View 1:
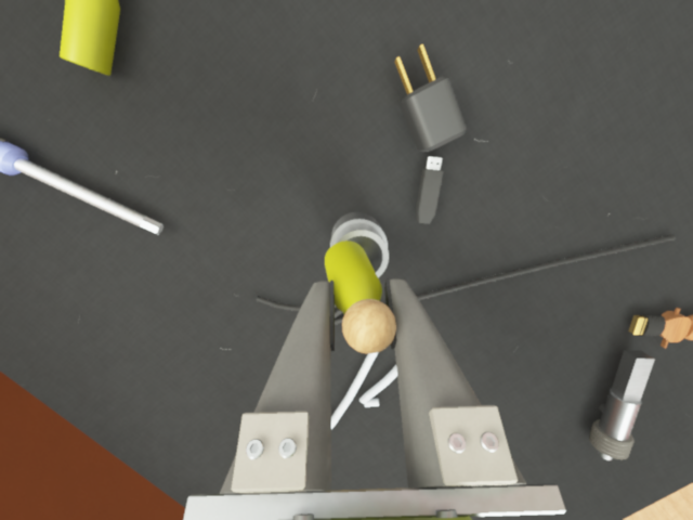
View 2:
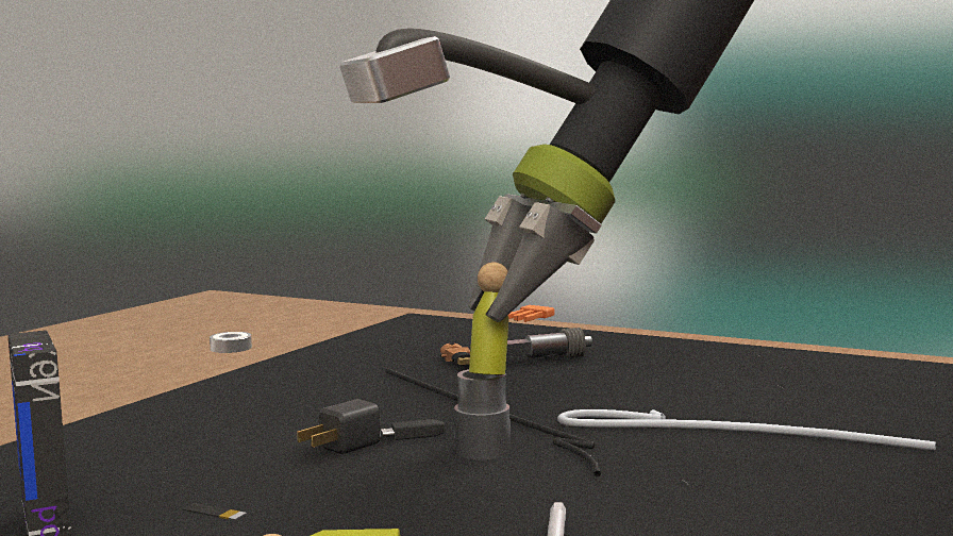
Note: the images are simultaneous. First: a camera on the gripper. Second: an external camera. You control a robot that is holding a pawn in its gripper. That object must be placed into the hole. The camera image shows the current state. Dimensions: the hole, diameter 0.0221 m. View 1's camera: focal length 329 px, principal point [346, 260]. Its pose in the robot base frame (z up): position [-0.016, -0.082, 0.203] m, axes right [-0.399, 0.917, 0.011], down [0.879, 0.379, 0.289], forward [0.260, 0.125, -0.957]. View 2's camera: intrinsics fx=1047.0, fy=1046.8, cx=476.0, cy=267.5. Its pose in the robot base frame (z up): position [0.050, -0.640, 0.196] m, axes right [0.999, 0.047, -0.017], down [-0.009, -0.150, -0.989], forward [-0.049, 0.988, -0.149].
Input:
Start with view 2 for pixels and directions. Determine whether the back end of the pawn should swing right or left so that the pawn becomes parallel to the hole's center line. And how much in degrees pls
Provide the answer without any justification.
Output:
Left, 5°
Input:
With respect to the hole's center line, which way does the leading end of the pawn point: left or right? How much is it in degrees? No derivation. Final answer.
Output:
Left, 5°
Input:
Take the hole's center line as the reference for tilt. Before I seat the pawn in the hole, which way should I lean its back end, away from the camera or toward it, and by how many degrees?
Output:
Toward the camera, by 11 degrees.
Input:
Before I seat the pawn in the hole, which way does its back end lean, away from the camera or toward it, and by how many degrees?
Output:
Away from the camera, by 11 degrees.
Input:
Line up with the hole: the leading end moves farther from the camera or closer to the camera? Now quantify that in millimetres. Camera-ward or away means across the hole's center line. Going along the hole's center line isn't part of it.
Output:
Farther, 7 mm
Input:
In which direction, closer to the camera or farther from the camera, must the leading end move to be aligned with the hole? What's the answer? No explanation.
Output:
Farther
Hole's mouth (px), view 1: [360, 257]
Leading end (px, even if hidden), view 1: [345, 259]
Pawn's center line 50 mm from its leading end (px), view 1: [366, 319]
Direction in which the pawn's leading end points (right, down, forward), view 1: [-0.15, -0.42, 0.89]
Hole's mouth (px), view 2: [481, 374]
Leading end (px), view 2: [487, 373]
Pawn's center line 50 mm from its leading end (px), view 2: [493, 285]
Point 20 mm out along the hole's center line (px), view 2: [480, 340]
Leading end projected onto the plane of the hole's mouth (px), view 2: [487, 377]
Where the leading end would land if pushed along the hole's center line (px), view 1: [345, 258]
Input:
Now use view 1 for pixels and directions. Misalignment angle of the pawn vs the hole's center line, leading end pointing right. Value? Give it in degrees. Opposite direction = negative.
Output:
-7
